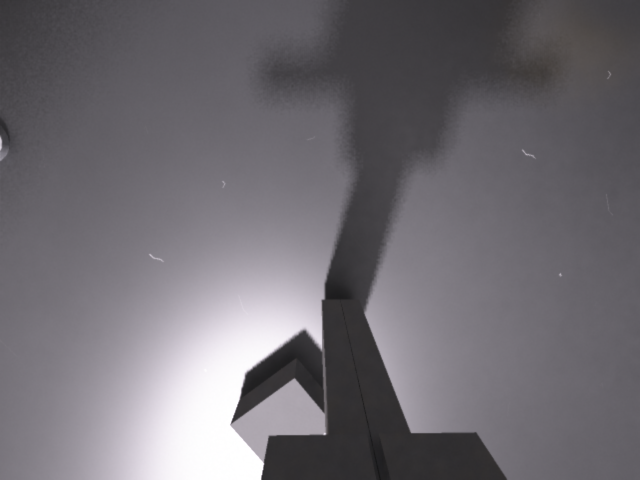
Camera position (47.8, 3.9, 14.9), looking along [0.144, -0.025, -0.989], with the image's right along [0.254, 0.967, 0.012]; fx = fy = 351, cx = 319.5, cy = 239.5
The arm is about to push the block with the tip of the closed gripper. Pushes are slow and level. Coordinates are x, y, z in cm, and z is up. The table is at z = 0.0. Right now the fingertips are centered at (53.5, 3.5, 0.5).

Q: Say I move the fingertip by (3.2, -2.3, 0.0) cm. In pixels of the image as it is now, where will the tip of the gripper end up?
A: (308, 401)

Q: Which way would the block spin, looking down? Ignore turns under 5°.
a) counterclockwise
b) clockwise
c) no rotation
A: b
